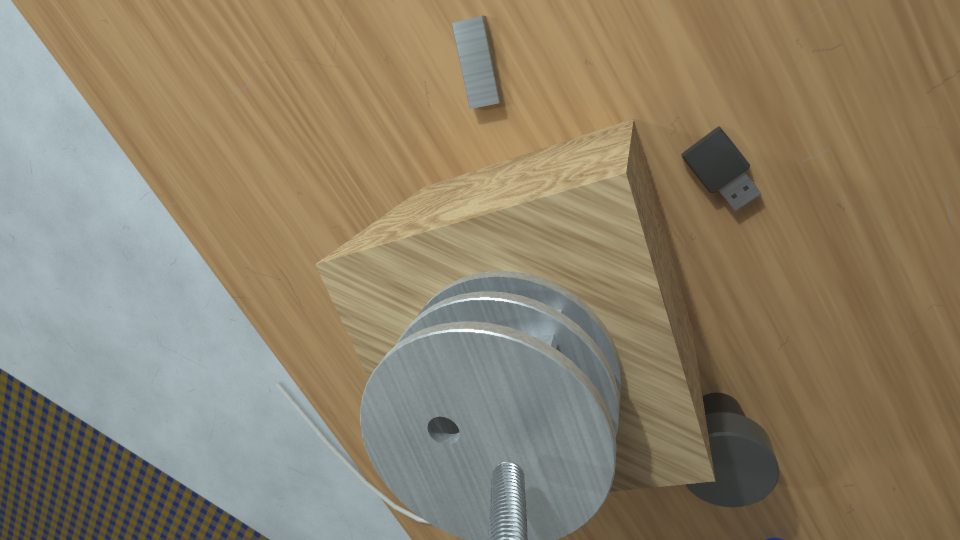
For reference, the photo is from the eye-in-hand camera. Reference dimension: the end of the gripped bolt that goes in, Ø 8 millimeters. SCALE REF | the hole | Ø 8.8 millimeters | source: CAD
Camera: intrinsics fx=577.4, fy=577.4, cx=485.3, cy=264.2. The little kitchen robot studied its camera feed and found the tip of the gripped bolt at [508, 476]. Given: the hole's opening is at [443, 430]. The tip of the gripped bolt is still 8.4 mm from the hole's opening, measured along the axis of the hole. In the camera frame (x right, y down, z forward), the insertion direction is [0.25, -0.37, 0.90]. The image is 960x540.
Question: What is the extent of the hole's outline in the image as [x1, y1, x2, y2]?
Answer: [427, 416, 459, 444]

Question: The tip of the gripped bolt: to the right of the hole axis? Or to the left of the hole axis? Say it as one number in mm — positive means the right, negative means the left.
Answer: 19.0

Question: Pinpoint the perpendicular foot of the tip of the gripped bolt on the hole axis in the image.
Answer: [432, 452]

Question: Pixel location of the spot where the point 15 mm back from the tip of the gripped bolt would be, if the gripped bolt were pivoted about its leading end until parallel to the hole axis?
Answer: [493, 524]

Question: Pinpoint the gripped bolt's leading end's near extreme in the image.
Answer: [513, 461]

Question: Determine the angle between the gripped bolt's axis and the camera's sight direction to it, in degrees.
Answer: 27.1

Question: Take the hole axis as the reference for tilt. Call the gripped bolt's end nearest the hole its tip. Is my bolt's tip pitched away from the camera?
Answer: Yes.

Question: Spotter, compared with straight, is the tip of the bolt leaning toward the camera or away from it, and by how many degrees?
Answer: Away from the camera, 18.3°

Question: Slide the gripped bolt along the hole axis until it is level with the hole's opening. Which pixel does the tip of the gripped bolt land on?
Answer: [515, 453]

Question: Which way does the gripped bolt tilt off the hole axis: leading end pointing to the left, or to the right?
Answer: Left

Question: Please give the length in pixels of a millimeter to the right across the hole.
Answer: 3.9

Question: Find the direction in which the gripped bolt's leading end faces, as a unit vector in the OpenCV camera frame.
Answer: [0.04, -0.12, 0.99]
